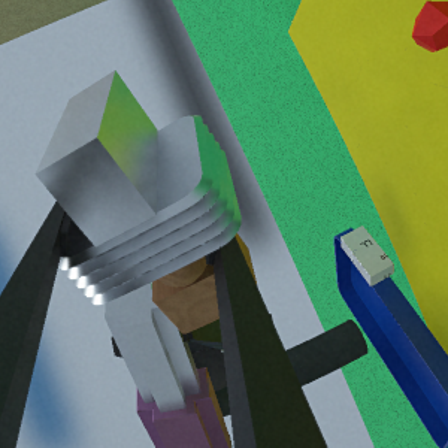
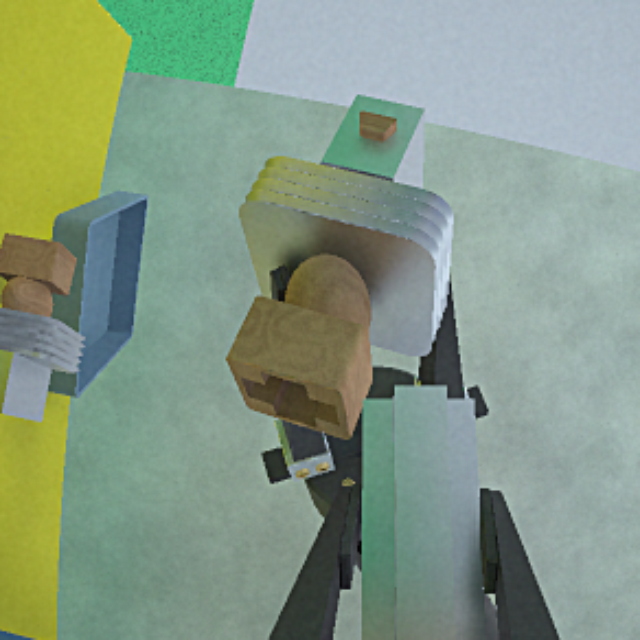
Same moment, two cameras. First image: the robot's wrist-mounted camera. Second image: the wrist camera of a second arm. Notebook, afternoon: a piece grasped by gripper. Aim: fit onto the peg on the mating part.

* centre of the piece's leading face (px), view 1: x=216, y=289
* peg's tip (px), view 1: x=136, y=301
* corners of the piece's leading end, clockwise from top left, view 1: x=179, y=281, x=248, y=245, x=261, y=299, x=181, y=336
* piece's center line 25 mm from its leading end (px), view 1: x=178, y=242
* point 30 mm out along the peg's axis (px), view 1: x=112, y=239
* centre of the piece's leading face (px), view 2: x=290, y=401
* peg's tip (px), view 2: x=417, y=409
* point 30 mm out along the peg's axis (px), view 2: x=415, y=297
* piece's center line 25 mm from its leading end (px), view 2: x=326, y=317
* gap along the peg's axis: 6.5 mm
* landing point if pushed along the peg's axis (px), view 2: x=288, y=426
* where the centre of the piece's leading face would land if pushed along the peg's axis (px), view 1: x=220, y=302
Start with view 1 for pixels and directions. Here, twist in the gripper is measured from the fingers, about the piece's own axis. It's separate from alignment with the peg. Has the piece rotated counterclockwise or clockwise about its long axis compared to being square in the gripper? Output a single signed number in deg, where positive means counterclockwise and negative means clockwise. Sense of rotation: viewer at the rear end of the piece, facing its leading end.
0
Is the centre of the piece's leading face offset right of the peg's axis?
yes
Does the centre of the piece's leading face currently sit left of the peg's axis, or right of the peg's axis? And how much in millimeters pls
28.6 mm right
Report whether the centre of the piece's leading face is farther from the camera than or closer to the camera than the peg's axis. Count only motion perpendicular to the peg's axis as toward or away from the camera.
closer
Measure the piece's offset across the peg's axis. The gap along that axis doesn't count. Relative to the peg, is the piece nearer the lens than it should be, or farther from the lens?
Nearer
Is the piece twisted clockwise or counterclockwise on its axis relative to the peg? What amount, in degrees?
2 degrees clockwise
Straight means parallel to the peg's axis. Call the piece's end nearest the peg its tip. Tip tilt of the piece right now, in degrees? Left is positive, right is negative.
-18°
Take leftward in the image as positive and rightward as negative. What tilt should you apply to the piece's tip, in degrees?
18°
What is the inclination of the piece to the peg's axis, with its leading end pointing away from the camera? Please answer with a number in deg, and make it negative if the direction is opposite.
-4
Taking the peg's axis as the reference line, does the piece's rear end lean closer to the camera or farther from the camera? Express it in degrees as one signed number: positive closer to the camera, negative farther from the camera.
-4
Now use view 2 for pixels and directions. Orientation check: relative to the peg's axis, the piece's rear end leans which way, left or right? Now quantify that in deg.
18 degrees right
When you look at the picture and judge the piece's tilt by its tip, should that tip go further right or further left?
The tip should go further right.
